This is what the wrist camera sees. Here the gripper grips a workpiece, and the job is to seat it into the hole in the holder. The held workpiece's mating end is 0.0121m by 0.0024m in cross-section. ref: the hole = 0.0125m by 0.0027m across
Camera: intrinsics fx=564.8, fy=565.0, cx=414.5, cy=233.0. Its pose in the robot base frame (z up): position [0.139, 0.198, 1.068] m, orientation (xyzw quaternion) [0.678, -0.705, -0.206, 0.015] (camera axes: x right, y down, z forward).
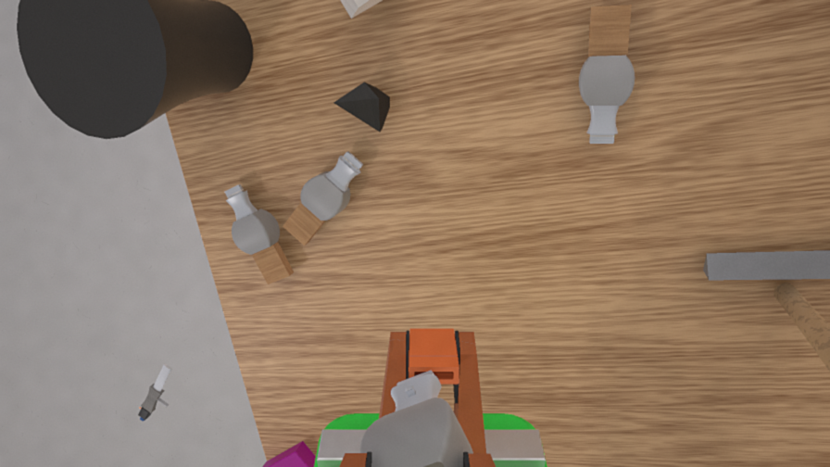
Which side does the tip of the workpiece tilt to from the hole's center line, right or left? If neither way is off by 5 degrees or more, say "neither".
neither

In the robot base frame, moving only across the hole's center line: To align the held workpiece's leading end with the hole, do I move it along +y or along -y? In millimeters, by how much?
-y, 5.6 mm

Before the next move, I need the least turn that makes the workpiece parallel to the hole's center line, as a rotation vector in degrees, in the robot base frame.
[-1, 4, 1]

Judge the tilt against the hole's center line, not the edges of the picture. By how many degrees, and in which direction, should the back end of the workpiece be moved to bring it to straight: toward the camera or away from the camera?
3.8°, toward the camera

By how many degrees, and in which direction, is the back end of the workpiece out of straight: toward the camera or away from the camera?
3.8°, away from the camera

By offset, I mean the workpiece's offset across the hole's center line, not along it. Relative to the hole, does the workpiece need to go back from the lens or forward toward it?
Forward toward the lens, 0.8 mm.

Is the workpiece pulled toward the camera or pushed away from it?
pushed

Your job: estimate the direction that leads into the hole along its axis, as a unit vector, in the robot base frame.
[0.00, 0.26, -0.97]

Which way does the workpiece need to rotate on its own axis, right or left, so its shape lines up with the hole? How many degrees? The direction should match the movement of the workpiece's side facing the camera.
Right, 23.7 degrees

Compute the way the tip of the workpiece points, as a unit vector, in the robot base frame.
[0.07, 0.27, -0.96]

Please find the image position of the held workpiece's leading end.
(415, 379)

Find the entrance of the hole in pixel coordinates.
(433, 375)

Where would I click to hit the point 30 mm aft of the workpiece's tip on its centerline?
(417, 447)

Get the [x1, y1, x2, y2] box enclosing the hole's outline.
[414, 371, 453, 379]

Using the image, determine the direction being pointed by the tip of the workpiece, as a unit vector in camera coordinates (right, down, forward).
[-0.01, -0.37, 0.93]

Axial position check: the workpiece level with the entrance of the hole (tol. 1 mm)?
Yes

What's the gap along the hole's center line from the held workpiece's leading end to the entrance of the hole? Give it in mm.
0.6 mm

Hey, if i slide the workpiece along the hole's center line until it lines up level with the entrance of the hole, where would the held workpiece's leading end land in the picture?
(415, 378)

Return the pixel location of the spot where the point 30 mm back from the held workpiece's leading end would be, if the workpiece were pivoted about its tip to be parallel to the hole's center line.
(415, 441)

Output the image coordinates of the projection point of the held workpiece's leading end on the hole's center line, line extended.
(433, 376)

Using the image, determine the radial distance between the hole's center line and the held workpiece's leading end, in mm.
5.8 mm
